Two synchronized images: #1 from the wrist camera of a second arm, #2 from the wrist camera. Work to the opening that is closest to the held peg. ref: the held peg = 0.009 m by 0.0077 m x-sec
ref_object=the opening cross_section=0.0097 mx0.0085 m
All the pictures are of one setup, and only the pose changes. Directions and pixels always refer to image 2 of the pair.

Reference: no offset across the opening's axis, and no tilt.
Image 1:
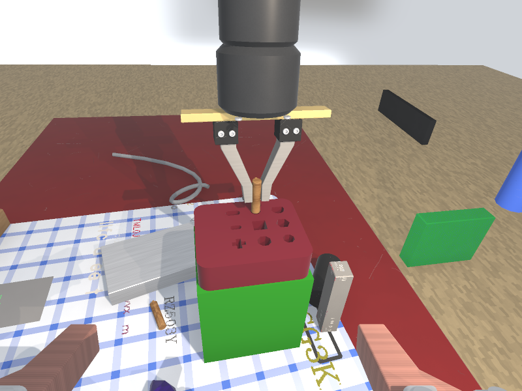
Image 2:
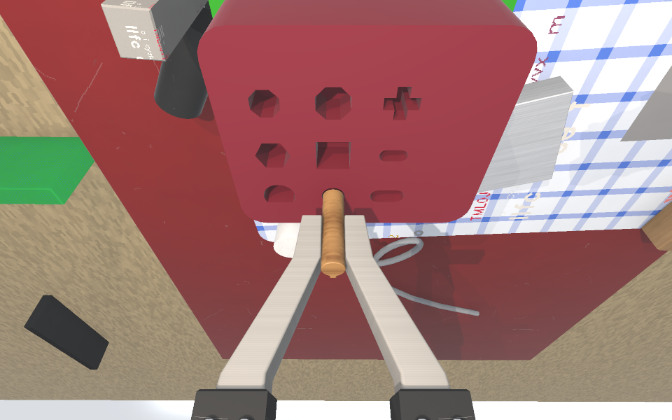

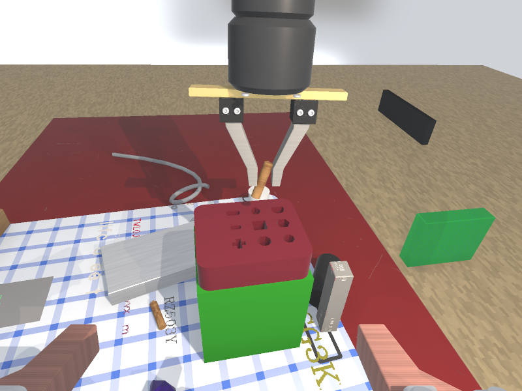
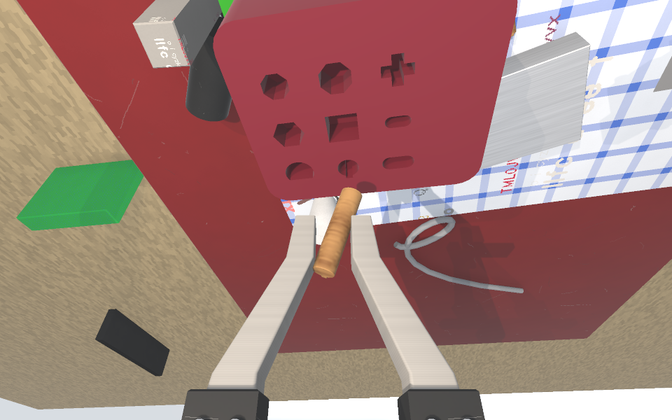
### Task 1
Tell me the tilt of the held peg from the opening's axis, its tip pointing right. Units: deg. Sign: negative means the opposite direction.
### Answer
+19
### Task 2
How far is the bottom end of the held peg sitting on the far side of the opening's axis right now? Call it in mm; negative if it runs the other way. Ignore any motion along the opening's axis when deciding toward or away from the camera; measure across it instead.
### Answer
-3
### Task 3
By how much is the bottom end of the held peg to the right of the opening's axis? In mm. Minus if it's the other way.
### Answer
+1
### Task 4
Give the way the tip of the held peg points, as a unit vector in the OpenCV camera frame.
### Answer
[0.32, -0.83, 0.46]

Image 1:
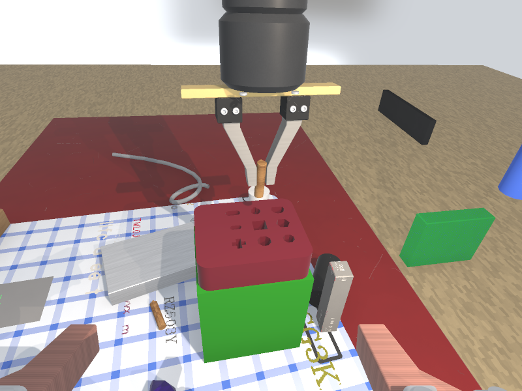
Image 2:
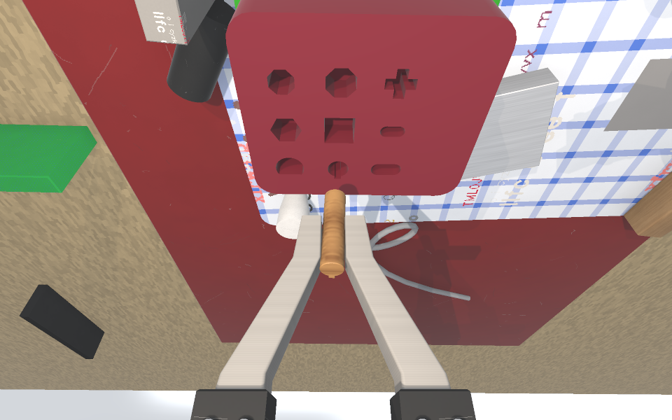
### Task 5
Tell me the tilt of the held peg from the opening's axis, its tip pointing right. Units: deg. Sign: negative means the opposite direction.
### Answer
+2
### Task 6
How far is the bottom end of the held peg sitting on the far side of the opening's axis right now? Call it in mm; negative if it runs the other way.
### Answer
-4
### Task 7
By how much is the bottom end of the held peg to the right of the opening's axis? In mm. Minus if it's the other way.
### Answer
-1
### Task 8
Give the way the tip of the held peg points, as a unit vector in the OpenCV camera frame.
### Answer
[0.04, -0.75, 0.66]

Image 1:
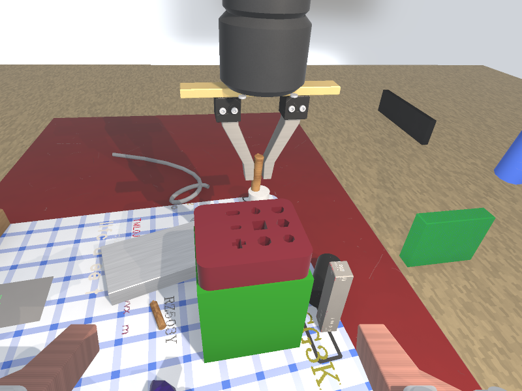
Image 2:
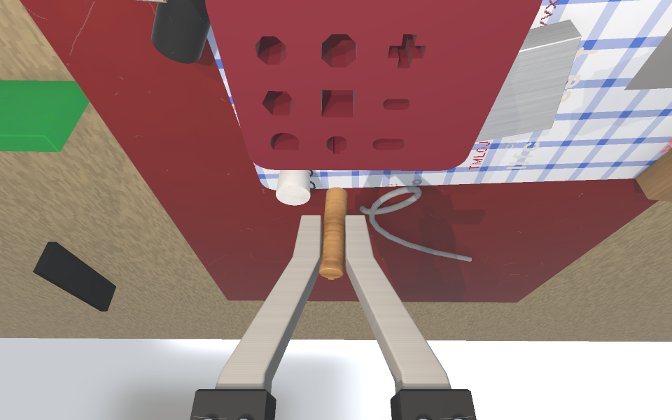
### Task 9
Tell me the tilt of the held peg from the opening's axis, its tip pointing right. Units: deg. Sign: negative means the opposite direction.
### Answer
+4
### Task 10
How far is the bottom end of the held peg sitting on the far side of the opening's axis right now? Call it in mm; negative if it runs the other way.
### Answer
+5
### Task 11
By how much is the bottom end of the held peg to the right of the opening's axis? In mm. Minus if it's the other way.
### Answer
0
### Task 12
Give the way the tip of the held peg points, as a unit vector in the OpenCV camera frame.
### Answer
[0.06, -0.84, 0.55]

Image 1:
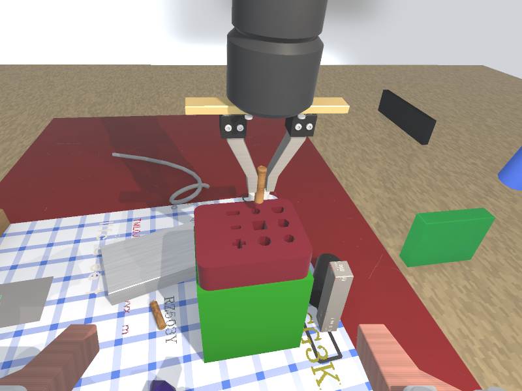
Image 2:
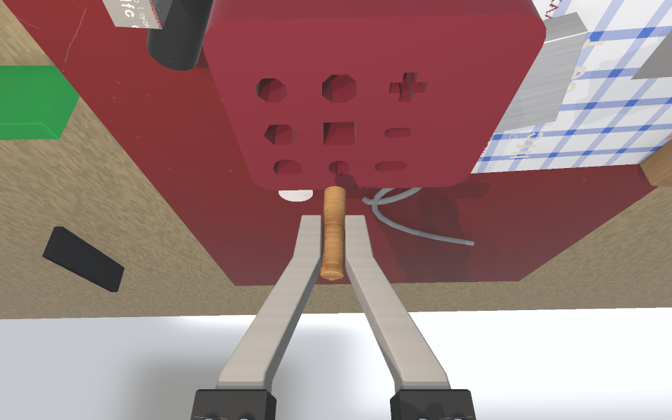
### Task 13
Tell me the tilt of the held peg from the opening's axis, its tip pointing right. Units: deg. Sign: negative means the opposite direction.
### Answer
+3
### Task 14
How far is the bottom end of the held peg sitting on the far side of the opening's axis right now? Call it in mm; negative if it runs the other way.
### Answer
-3
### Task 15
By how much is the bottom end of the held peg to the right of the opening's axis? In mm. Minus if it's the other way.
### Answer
-2
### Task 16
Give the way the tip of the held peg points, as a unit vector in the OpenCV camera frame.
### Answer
[0.04, -0.89, 0.46]

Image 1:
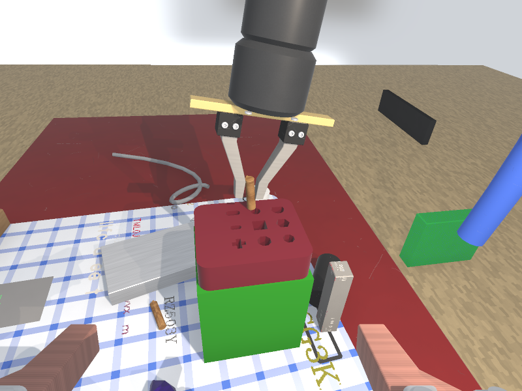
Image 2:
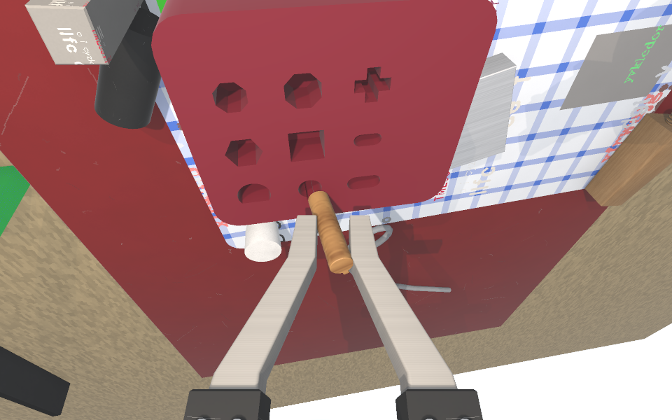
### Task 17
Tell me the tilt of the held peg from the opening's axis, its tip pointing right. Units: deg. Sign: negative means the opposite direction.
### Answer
-6
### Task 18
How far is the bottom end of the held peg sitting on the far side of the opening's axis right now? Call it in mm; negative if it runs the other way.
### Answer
+5
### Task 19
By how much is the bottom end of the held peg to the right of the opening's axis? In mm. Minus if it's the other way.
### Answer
+2
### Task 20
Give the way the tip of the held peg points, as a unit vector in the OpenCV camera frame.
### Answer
[-0.26, -0.69, 0.68]
